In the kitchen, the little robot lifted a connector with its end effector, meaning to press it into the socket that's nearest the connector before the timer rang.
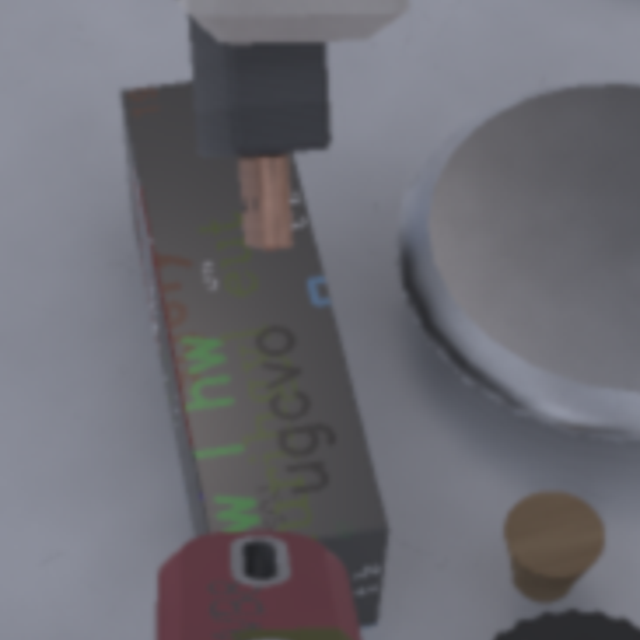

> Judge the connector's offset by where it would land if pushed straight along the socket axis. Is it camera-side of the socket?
Yes.

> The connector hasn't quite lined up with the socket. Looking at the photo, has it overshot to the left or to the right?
It has overshot to the right.

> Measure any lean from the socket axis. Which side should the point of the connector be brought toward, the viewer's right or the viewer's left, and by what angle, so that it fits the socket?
The viewer's left, 4°

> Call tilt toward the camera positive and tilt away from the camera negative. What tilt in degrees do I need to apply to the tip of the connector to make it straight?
-10°

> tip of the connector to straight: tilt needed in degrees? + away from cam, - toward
+10°

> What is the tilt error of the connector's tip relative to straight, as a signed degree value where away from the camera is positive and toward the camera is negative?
-10°
